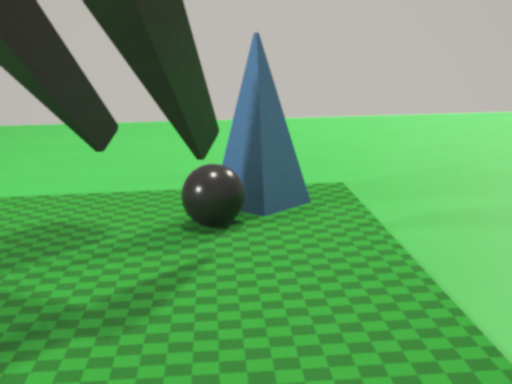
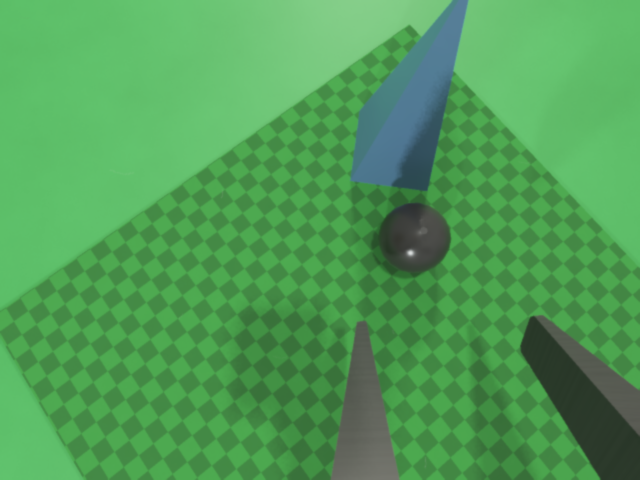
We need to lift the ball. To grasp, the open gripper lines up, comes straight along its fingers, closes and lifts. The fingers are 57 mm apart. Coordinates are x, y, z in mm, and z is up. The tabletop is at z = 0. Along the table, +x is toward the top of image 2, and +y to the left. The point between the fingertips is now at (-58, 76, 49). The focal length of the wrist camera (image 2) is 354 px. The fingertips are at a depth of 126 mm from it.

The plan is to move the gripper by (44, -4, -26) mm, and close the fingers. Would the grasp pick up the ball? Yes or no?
Yes

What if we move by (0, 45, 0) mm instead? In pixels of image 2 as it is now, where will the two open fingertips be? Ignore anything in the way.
(237, 336) and (397, 331)

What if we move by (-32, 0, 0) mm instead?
(367, 433) and (534, 427)
